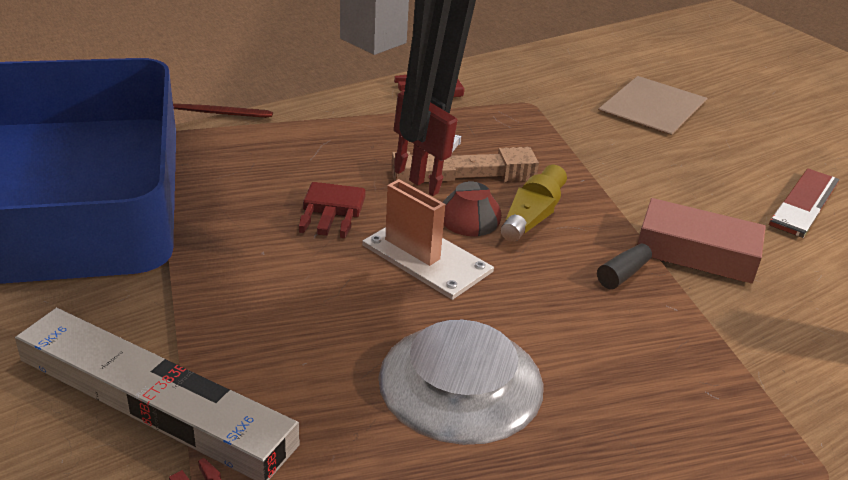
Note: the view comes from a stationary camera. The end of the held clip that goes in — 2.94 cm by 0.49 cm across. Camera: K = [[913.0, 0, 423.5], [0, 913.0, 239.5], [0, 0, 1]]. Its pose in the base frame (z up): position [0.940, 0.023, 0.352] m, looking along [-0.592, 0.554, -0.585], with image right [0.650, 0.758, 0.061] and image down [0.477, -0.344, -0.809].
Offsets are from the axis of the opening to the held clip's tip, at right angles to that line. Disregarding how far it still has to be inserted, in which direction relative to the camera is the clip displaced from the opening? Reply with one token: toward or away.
toward
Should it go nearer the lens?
No
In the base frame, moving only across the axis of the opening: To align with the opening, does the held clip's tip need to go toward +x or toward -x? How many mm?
-x, 13.2 mm
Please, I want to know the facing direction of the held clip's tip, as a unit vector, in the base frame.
[-0.10, 0.00, -1.00]
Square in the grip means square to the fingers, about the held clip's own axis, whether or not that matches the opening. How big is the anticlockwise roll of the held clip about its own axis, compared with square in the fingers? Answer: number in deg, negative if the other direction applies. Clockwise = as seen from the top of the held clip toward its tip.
0.0
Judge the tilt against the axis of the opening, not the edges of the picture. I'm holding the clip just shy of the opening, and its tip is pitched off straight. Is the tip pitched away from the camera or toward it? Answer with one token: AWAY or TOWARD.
AWAY
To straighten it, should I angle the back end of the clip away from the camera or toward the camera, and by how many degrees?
Away from the camera, 4.2 degrees
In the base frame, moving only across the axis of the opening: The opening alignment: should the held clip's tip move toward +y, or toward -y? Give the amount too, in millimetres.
+y, 12.3 mm
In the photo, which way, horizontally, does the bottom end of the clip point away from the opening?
Left
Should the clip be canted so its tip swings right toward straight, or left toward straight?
Right
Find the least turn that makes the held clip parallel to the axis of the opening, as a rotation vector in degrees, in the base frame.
[0, -6, 0]
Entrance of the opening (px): (416, 194)
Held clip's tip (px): (416, 181)
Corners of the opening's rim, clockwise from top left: (392, 185), (399, 181), (440, 204), (433, 208)
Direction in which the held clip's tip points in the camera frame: [-0.12, 0.76, 0.64]
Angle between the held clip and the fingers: 2.3 degrees
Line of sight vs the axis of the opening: 57.0 degrees
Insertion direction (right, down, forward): [-0.06, 0.81, 0.59]
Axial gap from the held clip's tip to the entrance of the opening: 19.3 mm
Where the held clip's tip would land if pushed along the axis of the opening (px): (414, 213)
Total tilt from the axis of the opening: 5.5 degrees
